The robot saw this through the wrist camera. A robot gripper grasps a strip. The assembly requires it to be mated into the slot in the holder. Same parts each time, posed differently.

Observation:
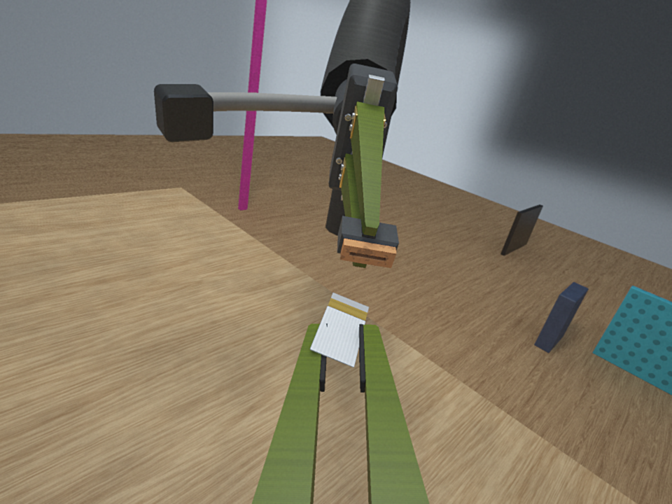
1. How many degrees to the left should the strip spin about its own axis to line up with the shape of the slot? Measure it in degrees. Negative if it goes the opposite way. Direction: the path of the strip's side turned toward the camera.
6

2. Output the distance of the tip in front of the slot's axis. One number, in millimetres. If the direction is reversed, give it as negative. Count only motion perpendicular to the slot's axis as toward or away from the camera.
-5.3

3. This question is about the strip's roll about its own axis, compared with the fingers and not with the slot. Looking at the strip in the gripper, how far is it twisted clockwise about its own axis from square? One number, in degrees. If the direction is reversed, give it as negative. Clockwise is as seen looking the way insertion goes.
18

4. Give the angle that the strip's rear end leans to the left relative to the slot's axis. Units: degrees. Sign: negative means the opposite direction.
10

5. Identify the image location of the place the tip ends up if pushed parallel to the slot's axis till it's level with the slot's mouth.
[350, 265]

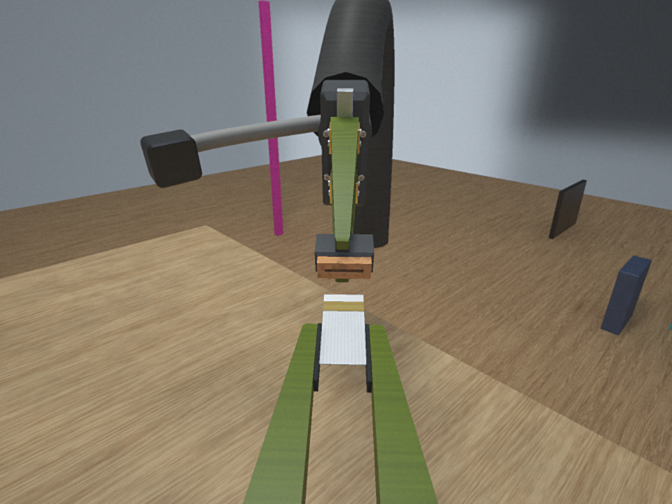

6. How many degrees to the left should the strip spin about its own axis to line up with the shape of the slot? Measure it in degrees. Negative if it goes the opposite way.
0

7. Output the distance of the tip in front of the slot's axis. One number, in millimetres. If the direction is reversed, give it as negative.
0.0

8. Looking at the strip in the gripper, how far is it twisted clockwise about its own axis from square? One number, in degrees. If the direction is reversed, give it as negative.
0

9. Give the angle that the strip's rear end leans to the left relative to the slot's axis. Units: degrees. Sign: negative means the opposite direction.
0

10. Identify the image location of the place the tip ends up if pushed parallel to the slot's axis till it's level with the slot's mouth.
[344, 271]

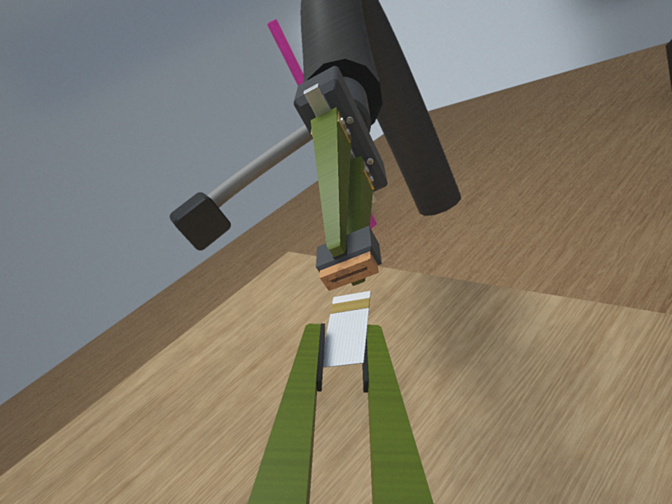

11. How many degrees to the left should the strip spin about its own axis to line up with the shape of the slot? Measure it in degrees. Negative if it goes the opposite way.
7

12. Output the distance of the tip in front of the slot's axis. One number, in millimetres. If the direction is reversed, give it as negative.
-2.1

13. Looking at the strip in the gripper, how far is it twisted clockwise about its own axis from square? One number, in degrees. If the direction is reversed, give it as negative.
-20

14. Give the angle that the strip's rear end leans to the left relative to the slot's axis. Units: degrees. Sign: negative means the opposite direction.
8

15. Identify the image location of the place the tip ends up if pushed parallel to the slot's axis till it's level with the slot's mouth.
[351, 278]

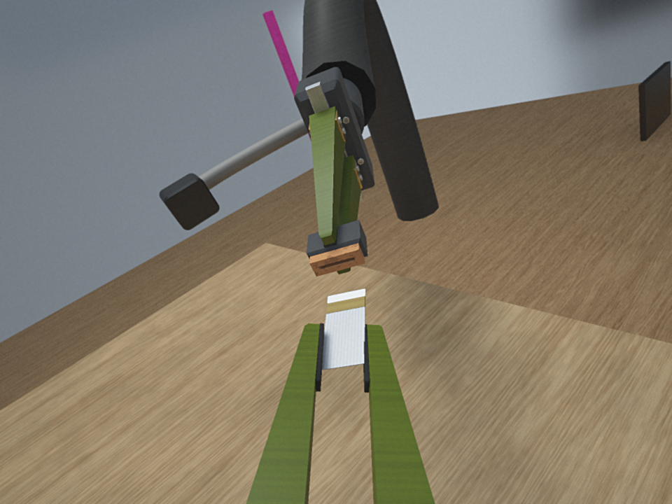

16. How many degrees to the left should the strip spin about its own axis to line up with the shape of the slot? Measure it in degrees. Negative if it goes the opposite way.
0

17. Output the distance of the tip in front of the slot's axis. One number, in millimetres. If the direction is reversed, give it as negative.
3.4

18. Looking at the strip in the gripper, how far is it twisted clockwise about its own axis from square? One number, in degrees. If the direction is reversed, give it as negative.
-20

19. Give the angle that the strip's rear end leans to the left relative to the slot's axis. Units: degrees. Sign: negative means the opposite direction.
3

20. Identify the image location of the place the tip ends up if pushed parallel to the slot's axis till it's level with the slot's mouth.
[346, 258]

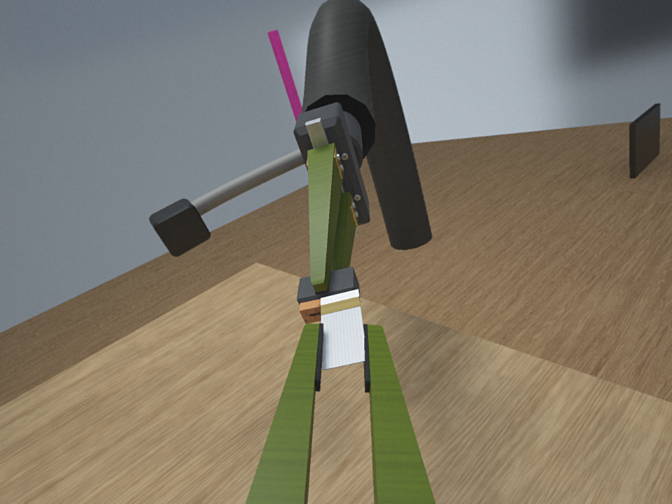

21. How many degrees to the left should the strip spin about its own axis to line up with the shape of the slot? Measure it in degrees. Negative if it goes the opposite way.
1

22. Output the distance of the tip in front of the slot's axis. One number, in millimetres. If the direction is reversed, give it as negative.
15.7

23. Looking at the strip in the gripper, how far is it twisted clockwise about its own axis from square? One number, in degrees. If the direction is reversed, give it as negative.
-16

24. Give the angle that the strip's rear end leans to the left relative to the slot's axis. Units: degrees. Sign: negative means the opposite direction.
-4

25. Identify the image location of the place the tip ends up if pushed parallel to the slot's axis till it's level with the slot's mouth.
[339, 287]

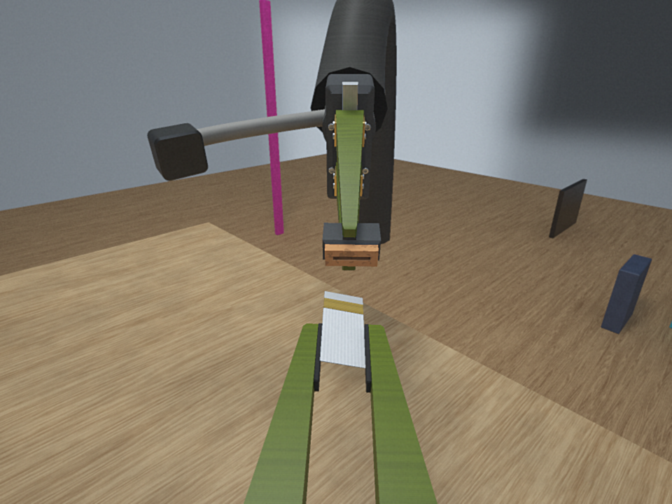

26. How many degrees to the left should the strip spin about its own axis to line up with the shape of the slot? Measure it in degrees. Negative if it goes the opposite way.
13

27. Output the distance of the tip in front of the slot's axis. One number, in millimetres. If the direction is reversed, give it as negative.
-2.7

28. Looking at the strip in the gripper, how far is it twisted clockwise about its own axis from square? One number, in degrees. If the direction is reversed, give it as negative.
13

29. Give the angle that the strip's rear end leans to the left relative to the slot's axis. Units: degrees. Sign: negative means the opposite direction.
0

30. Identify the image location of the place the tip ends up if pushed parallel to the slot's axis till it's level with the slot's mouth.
[344, 263]

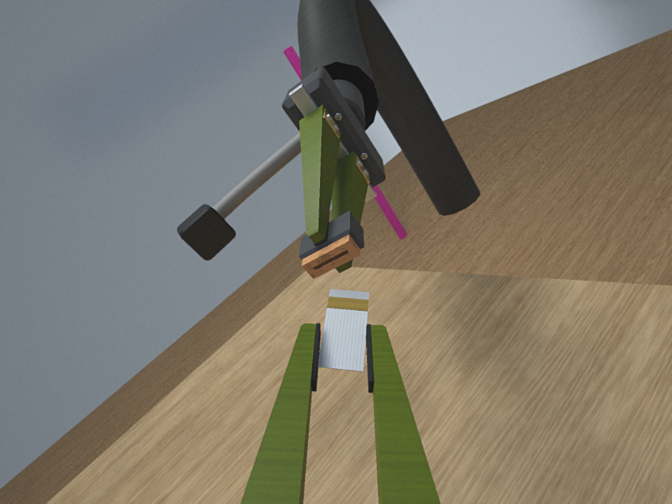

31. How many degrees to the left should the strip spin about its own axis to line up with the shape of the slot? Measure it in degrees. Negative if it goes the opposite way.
34

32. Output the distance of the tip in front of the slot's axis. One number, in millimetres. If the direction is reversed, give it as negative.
-6.8

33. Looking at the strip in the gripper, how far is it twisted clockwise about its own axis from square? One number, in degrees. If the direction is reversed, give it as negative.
0

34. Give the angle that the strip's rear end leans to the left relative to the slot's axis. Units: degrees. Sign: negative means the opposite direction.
5

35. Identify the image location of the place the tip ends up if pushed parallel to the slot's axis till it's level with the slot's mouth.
[349, 273]

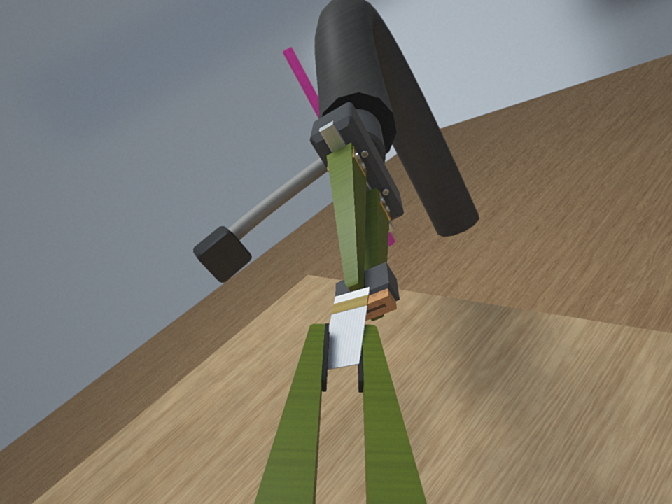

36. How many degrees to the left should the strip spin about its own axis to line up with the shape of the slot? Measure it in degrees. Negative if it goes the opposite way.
-1

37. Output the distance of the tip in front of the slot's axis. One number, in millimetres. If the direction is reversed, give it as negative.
15.2

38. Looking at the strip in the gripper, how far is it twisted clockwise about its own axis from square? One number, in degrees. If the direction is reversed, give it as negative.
-31

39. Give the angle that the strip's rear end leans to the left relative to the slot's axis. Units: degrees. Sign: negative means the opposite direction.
8

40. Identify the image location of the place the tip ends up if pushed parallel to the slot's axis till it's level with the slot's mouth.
[352, 287]
